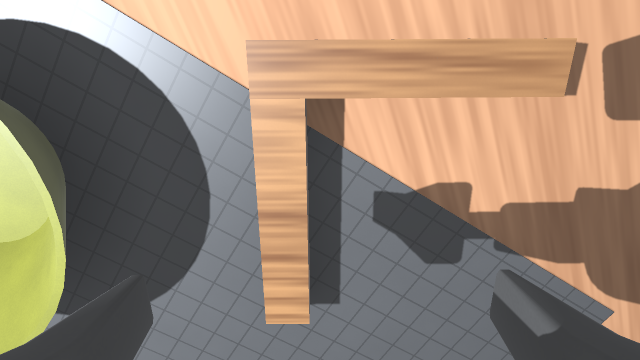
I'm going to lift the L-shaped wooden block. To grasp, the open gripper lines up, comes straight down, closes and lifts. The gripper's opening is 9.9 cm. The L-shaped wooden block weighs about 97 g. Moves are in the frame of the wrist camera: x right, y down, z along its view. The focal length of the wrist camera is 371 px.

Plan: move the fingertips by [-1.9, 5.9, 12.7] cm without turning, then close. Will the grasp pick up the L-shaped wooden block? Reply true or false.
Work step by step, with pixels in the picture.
Open fingertips: [212, 327] and [369, 325]
Their height above the table: 0.7 cm
Way in: clear.
Between the pads: nothing. They close 0.9 cm to the side of it.
Answer: false

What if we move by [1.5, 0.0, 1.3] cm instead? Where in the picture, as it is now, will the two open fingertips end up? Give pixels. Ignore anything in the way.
[213, 285] and [519, 280]

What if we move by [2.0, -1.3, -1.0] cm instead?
[208, 259] and [587, 254]

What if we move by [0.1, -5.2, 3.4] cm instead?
[192, 134] and [453, 130]

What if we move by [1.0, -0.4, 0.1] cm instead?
[183, 283] and [524, 278]

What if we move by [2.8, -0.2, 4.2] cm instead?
[267, 261] and [514, 257]

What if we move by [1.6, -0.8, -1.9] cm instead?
[181, 292] and [600, 285]
